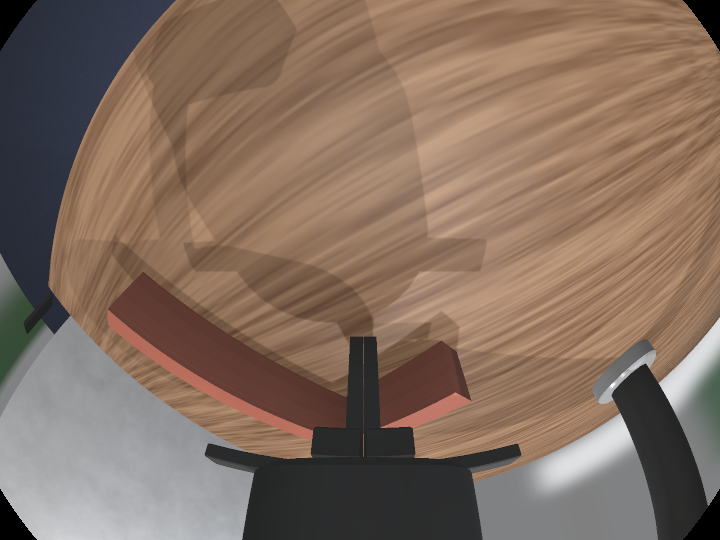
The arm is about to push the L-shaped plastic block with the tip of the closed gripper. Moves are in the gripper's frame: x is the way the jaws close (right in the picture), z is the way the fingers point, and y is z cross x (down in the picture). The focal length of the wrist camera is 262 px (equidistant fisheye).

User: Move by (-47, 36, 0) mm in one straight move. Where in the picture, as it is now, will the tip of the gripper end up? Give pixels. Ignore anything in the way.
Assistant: (284, 383)

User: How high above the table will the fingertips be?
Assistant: 7 mm

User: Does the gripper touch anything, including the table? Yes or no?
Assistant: Yes

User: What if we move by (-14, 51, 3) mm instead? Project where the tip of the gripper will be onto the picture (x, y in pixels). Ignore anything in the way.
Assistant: (340, 394)

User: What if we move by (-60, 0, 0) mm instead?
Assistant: (247, 343)
